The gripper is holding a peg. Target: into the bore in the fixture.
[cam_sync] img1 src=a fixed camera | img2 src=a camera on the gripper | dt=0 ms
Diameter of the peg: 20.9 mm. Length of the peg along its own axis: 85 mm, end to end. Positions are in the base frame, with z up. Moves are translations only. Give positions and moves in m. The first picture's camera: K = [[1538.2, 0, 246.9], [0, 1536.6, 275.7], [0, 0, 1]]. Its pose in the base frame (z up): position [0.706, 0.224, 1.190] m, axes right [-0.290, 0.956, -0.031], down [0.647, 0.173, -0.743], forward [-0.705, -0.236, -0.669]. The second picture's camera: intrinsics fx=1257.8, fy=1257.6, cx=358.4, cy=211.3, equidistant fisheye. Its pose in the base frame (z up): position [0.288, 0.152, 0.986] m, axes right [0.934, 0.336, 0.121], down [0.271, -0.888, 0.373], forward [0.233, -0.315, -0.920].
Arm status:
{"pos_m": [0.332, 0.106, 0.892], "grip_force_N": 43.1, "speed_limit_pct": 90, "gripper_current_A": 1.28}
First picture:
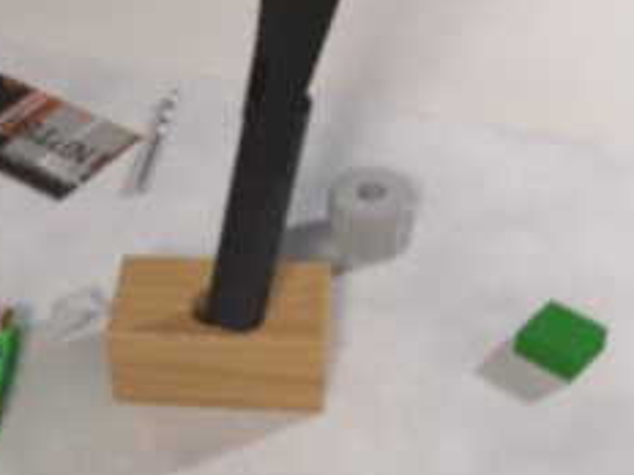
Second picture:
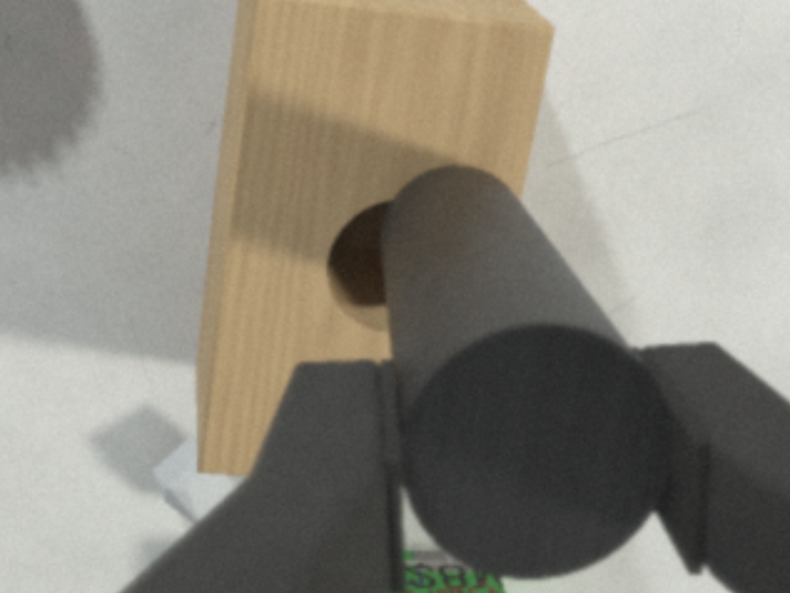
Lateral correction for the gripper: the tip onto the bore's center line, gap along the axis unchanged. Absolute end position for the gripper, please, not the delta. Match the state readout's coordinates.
[0.327, 0.099, 0.892]
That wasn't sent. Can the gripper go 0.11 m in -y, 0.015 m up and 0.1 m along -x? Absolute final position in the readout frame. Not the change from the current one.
[0.232, -0.004, 0.907]
